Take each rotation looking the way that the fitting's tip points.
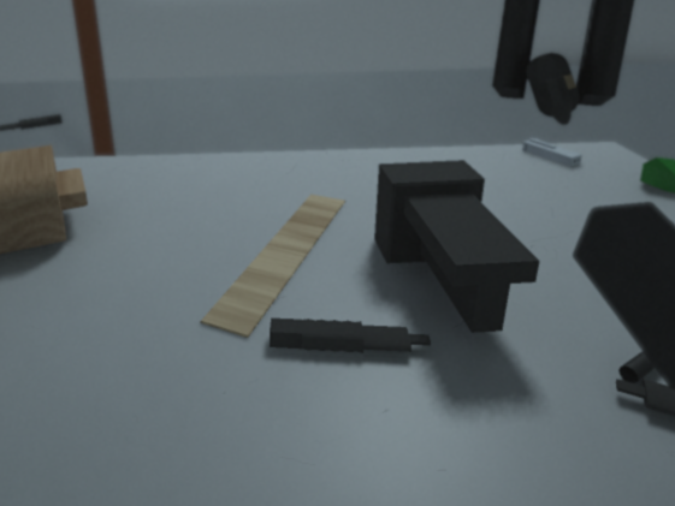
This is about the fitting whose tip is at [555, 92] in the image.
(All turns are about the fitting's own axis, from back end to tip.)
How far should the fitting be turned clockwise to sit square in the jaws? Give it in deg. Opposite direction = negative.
-25
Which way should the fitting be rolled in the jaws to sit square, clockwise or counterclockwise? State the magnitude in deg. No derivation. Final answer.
Counterclockwise, 25°
